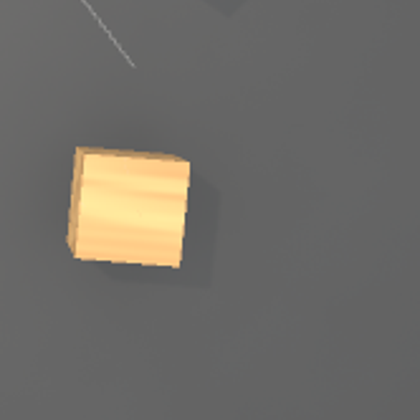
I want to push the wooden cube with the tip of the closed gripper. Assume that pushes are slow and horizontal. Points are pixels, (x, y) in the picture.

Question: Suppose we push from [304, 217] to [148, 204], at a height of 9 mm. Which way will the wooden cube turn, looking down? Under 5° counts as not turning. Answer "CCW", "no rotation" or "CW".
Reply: no rotation
